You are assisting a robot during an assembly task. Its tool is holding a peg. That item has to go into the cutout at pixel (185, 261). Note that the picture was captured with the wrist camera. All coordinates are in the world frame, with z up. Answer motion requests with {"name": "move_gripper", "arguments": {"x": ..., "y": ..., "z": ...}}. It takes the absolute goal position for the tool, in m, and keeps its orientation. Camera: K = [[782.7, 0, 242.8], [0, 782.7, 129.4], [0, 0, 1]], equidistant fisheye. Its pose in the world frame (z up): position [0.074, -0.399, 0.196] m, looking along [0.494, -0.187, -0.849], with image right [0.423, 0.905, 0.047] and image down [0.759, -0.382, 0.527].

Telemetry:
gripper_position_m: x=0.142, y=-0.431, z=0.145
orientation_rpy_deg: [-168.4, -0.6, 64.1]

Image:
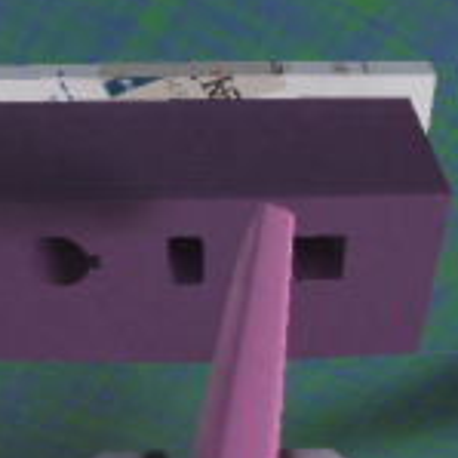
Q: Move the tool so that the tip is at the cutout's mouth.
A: {"name": "move_gripper", "arguments": {"x": 0.156, "y": -0.457, "z": 0.125}}
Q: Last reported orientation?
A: [-168.4, -0.6, 64.1]
